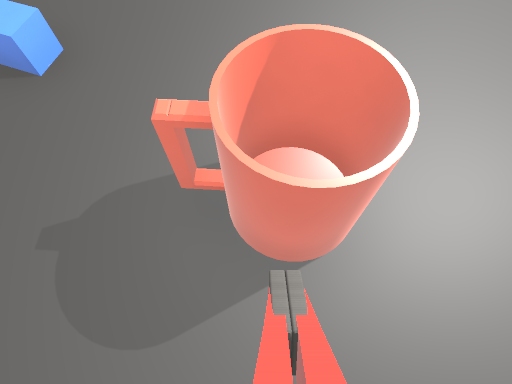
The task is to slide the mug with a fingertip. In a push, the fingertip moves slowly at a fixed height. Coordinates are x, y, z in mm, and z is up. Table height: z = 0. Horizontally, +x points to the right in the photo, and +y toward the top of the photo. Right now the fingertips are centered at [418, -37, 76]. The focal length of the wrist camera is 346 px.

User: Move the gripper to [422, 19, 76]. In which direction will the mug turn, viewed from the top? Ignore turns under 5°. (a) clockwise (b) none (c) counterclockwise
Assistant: b
